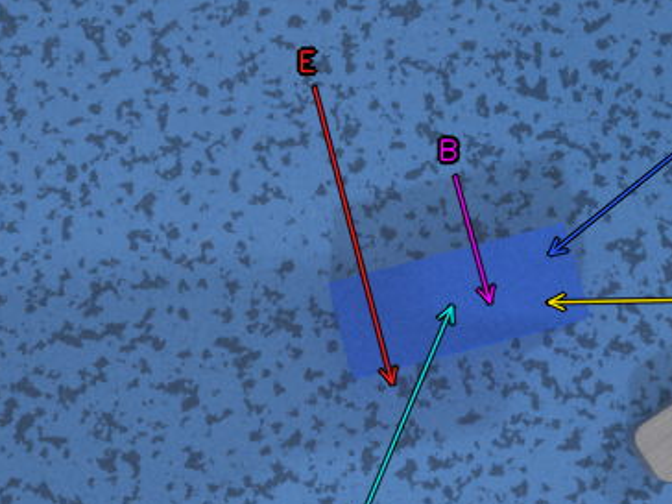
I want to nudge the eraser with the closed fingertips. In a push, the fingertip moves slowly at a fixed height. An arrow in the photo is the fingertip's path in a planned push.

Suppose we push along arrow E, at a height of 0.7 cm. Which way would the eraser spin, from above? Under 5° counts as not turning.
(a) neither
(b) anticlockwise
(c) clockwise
b

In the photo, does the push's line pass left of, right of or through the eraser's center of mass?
Left of it

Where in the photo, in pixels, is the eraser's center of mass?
[456, 302]

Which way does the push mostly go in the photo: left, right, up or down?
down

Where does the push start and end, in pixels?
From [314, 86] to [392, 383]
